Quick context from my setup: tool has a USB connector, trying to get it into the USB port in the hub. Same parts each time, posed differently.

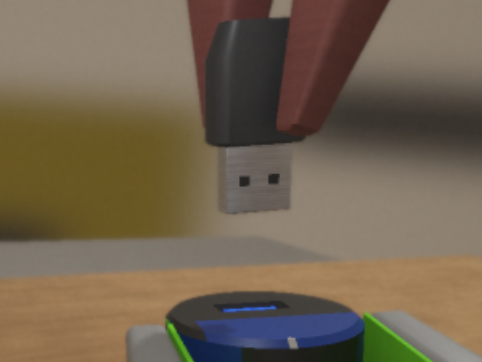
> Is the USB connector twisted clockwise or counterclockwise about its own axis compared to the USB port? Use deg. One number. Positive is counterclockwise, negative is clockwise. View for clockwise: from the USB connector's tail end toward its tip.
4.8
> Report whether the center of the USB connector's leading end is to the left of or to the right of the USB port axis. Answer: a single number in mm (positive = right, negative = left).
0.3
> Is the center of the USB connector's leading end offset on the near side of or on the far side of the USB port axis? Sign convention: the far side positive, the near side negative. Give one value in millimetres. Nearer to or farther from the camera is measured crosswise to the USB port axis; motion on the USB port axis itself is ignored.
2.2
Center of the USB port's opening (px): [251, 306]
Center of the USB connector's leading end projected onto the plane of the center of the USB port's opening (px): [252, 303]

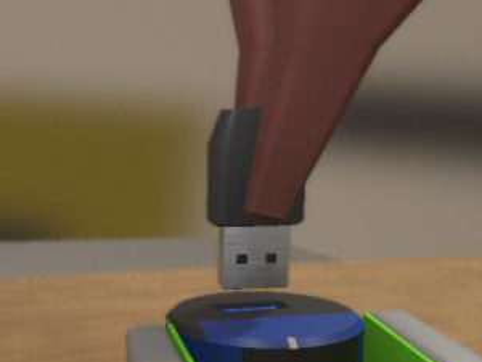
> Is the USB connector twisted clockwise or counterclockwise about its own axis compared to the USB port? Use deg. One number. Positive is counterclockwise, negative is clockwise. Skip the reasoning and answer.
-2.7
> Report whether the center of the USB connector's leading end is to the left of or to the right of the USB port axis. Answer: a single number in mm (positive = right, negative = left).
0.2
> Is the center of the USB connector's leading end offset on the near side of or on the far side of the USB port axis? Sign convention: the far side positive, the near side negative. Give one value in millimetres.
3.9
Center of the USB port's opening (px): [251, 306]
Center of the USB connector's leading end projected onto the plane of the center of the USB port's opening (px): [252, 300]

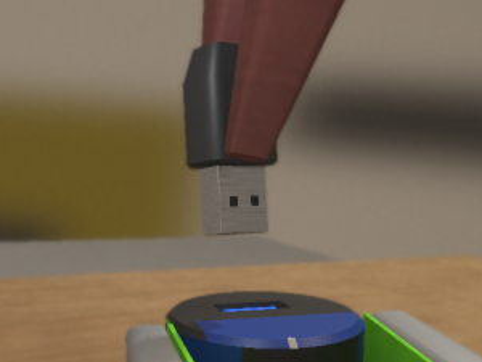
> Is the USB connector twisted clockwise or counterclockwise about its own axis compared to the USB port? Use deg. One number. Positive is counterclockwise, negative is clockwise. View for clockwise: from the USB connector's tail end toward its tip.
30.9
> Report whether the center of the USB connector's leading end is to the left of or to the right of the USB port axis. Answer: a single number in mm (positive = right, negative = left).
-2.7
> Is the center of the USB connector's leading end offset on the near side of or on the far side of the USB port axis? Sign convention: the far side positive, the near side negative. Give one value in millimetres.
-2.1
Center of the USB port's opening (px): [251, 306]
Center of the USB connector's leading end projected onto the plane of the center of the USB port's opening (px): [235, 308]

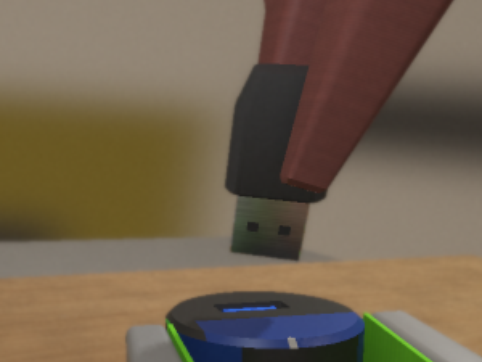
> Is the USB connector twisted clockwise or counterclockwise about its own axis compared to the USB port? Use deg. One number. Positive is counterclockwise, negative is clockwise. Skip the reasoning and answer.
-20.2
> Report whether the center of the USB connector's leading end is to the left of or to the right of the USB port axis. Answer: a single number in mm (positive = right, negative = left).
2.2
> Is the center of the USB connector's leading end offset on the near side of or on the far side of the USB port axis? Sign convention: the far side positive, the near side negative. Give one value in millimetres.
1.0
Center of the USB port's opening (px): [251, 306]
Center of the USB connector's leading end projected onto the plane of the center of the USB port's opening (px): [263, 305]

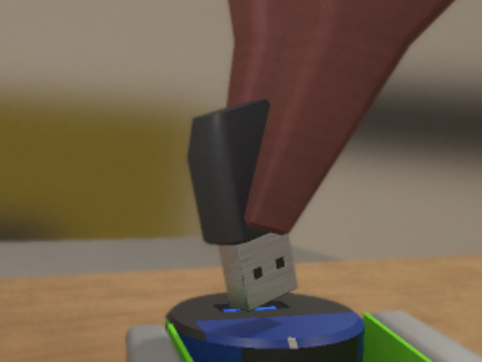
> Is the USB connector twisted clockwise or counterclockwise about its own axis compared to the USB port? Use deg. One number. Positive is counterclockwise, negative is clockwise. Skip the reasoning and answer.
28.8
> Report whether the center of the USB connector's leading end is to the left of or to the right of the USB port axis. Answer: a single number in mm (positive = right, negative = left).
2.2
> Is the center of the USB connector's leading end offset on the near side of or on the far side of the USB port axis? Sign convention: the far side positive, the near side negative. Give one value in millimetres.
-8.2
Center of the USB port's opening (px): [251, 306]
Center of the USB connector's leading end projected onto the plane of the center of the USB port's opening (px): [264, 319]

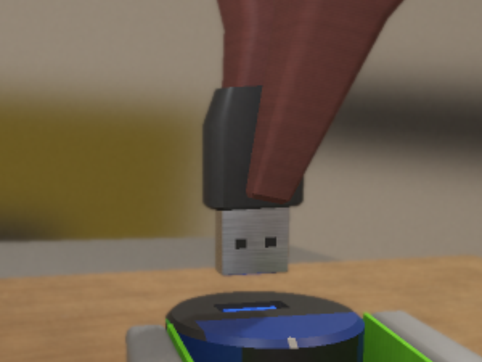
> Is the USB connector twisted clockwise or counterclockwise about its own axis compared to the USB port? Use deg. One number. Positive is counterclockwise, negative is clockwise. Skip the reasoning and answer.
0.0
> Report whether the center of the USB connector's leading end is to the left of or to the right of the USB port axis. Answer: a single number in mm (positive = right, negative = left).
0.0
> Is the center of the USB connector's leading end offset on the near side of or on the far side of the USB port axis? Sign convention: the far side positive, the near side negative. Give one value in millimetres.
-0.2
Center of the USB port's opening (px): [251, 306]
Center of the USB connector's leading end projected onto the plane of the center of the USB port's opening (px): [250, 306]

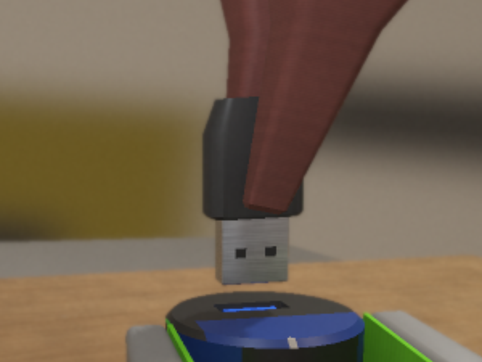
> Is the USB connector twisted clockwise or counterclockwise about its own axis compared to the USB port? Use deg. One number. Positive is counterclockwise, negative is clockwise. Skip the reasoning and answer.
0.0
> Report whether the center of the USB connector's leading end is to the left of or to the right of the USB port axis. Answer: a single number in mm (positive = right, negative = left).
0.0
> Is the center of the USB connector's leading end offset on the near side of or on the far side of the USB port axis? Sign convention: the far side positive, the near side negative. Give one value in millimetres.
0.0
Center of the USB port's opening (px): [251, 306]
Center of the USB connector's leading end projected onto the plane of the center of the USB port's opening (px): [251, 306]

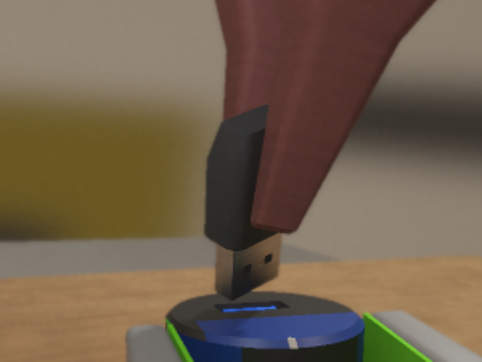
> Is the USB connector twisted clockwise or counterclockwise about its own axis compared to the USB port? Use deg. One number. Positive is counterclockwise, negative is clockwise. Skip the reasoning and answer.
29.4
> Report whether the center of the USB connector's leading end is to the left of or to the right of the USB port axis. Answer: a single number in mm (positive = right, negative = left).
-0.8
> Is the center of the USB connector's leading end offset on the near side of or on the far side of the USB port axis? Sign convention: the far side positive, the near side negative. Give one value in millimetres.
2.2
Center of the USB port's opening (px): [251, 306]
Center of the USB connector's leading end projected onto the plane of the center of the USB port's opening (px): [246, 302]
